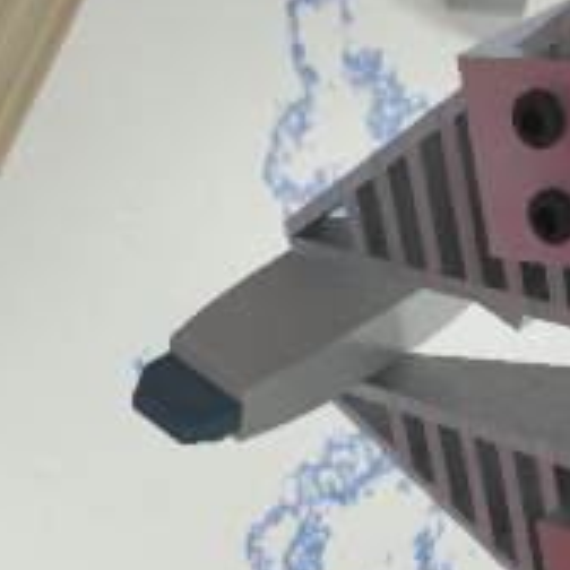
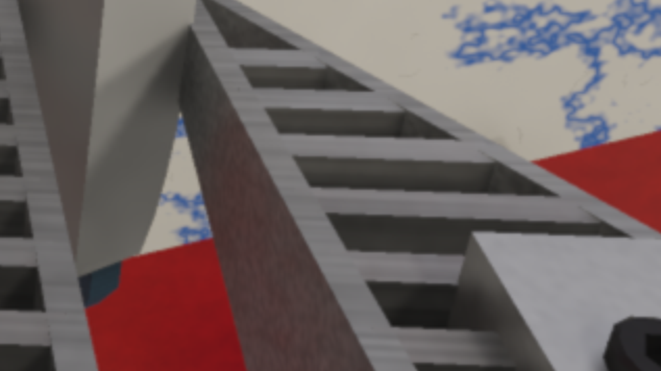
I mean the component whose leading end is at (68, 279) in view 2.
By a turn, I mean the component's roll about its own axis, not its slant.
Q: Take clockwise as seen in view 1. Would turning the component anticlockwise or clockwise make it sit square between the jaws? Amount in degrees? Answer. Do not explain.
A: anticlockwise, 26°
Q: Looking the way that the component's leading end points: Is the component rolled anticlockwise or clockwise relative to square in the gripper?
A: anticlockwise
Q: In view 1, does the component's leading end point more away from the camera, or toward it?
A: toward
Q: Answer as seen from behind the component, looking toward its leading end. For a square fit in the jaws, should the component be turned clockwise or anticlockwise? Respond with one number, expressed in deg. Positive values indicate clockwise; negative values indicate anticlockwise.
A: 26
